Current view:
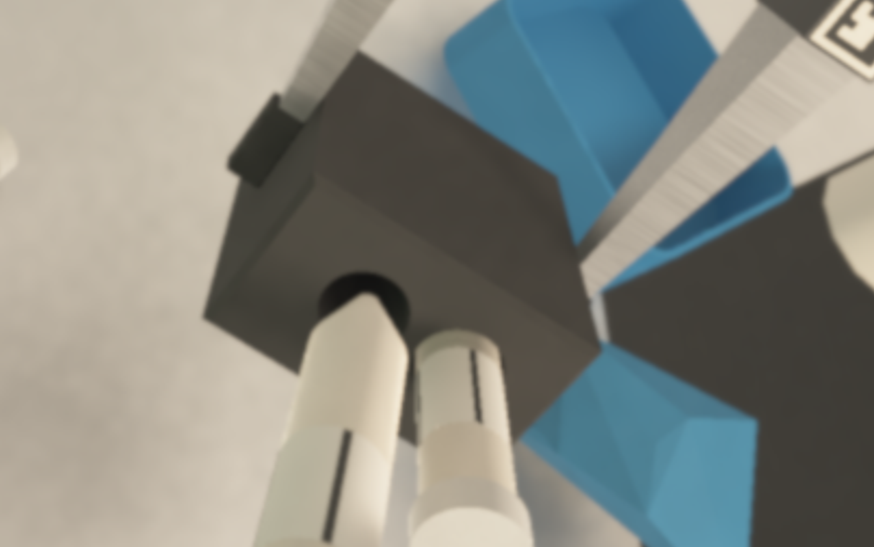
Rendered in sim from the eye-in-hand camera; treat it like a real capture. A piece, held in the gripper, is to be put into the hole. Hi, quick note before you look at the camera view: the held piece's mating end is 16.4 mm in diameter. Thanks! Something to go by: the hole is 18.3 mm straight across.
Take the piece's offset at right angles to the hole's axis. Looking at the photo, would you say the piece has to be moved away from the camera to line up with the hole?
Yes
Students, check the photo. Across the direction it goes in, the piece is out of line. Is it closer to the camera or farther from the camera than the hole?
Closer
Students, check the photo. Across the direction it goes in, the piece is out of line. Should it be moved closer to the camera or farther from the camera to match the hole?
Farther
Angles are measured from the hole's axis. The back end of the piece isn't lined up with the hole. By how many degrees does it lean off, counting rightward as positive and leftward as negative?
-5.2°
